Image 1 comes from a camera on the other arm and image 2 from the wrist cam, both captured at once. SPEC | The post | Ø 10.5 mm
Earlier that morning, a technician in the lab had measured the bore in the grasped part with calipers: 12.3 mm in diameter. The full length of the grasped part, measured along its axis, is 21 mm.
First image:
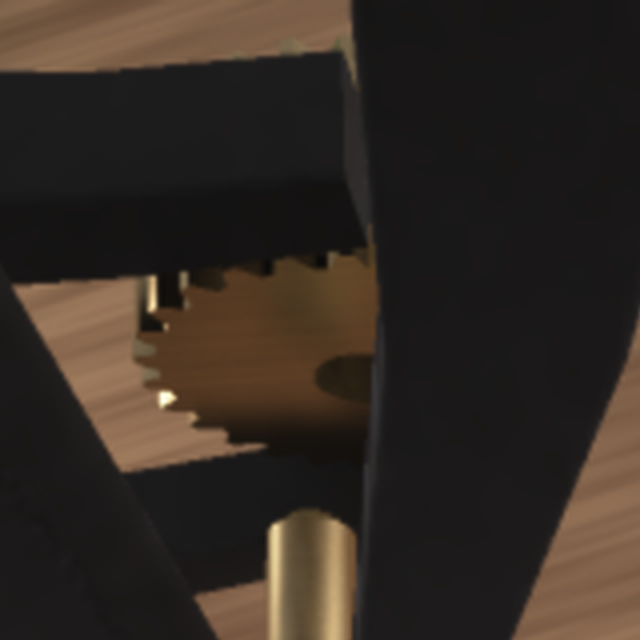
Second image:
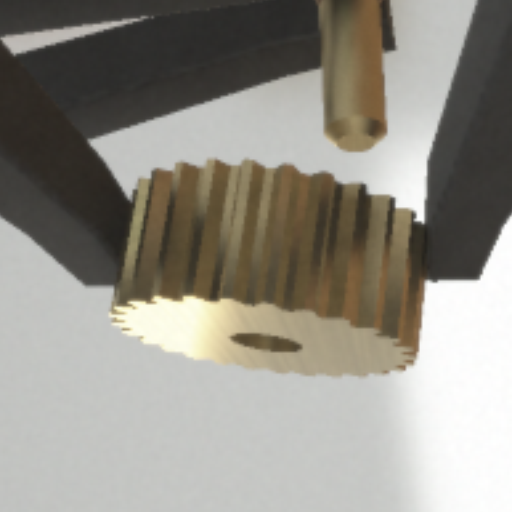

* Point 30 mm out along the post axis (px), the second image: [364, 316]
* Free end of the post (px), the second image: [356, 143]
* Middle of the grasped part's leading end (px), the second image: [284, 223]
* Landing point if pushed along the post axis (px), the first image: [368, 454]
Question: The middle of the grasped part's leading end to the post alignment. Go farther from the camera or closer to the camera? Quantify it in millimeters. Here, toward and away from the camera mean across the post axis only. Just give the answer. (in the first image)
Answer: Farther, 15.5 mm
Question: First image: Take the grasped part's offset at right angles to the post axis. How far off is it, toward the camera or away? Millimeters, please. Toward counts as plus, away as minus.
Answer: +15.5 mm
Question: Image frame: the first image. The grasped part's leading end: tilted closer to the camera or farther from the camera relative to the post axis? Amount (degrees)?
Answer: Farther, 10°
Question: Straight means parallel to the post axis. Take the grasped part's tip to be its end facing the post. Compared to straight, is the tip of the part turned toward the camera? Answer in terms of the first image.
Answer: No
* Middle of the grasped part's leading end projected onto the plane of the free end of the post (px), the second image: [282, 174]
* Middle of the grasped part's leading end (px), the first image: [368, 379]
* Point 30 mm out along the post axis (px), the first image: [315, 305]
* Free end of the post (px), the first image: [312, 524]
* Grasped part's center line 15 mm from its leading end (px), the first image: [369, 248]
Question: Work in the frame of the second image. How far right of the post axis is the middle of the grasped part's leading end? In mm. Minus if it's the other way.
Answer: -12.7
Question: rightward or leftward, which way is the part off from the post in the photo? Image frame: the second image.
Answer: leftward
